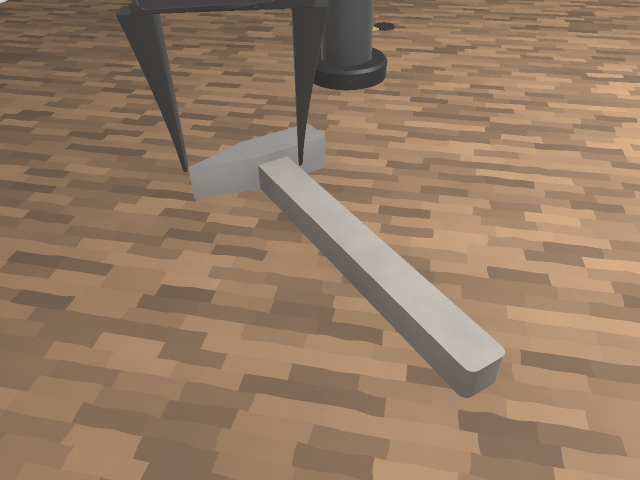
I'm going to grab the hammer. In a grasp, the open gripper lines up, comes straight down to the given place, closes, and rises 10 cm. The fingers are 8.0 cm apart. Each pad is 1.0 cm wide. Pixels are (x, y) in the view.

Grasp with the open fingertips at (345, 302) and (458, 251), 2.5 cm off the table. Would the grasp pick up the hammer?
No.
